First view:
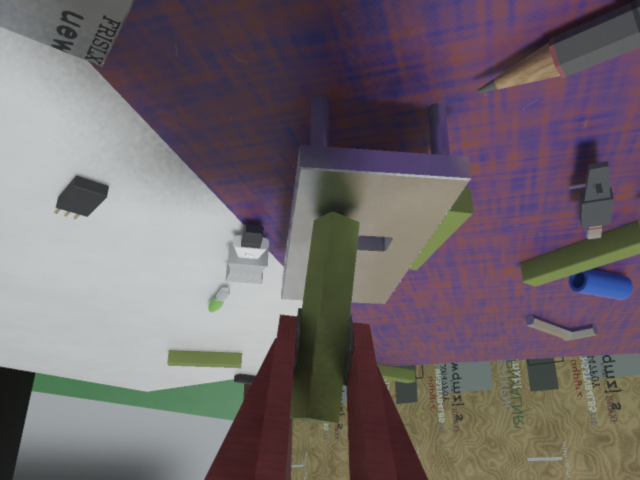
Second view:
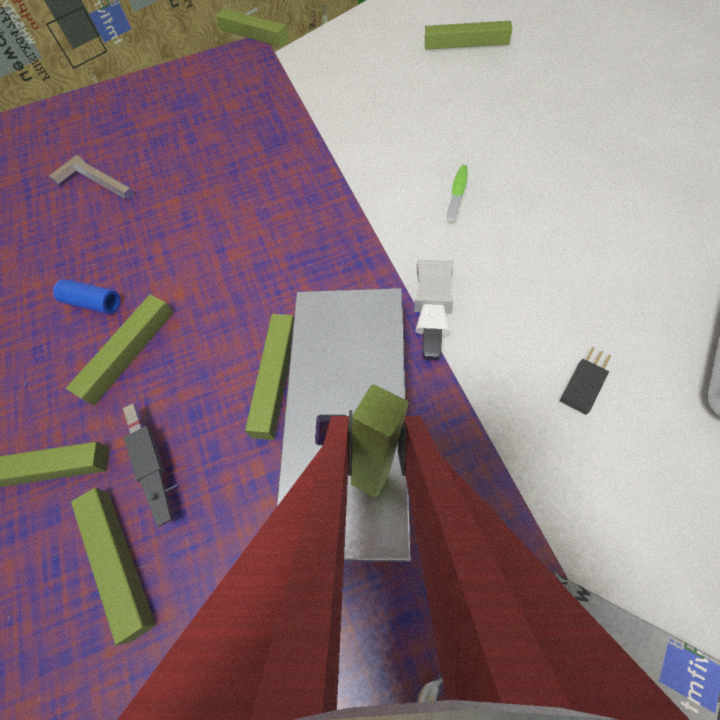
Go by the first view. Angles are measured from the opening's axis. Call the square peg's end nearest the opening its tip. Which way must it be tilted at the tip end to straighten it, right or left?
left

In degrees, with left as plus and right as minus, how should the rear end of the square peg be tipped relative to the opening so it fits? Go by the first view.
-6°

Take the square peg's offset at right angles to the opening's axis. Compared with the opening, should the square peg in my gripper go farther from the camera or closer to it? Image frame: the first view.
It should go farther from the camera.

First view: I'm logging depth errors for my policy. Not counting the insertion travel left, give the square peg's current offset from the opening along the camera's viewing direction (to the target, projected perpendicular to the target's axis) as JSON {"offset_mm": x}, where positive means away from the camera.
{"offset_mm": -19.7}

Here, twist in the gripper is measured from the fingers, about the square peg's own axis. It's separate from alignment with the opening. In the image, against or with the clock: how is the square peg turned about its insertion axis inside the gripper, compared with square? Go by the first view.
with the clock

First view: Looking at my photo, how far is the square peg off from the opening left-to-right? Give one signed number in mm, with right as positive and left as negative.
-10.7 mm

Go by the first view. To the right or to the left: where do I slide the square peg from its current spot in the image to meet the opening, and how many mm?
To the right, 10.7 mm

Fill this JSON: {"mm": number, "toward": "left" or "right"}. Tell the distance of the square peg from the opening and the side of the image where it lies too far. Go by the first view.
{"mm": 10.7, "toward": "left"}

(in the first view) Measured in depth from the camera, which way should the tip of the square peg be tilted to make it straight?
Away from the camera

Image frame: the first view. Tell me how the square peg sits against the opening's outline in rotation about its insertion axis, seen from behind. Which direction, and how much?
Clockwise, 28 degrees
